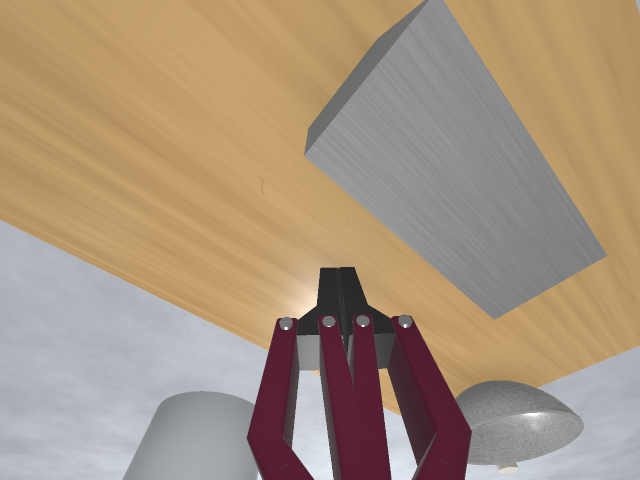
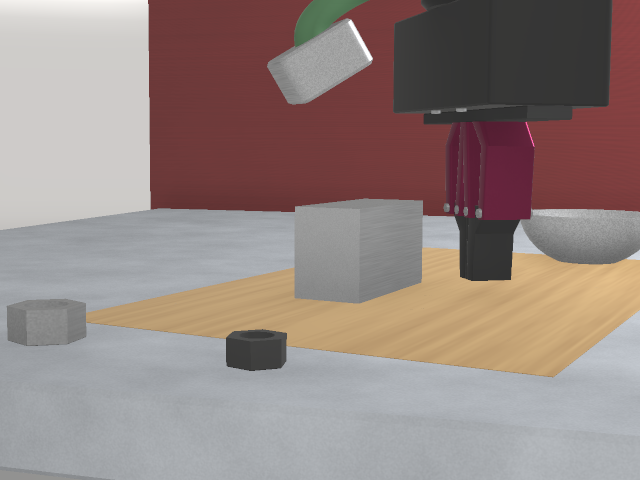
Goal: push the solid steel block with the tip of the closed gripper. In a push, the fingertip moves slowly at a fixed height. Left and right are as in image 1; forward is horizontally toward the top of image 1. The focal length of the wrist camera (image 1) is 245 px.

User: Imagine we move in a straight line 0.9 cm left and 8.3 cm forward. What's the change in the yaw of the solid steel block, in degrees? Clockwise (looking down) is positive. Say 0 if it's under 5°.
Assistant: 32

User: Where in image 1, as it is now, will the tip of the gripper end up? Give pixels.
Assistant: (317, 91)
